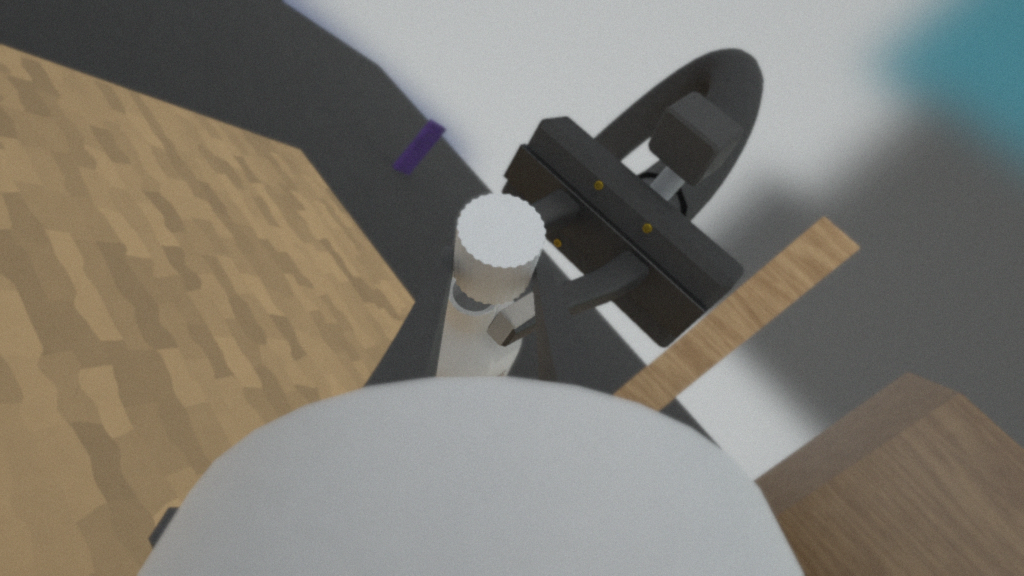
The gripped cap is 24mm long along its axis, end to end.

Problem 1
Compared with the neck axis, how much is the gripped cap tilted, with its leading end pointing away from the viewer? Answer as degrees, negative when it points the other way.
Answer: 0

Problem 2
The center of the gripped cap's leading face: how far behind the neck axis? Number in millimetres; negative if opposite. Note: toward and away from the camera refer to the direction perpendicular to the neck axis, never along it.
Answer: 1

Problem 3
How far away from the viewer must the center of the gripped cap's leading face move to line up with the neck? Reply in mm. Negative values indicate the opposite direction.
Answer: -1

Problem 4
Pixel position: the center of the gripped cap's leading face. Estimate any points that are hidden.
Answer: (491, 269)

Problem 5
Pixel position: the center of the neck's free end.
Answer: (474, 291)

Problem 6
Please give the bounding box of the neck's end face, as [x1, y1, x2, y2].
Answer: [447, 268, 500, 315]

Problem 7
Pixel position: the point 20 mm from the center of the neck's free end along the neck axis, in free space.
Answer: (480, 263)

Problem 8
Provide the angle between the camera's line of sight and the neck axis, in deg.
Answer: 27 degrees

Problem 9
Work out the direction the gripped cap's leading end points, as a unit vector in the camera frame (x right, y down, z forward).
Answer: [-0.16, 0.46, 0.87]

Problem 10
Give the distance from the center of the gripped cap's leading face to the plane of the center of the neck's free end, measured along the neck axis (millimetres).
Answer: 16 mm

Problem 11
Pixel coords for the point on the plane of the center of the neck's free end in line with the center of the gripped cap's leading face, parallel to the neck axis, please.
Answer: (486, 290)

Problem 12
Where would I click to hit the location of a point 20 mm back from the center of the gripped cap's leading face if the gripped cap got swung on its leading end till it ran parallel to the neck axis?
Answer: (500, 236)
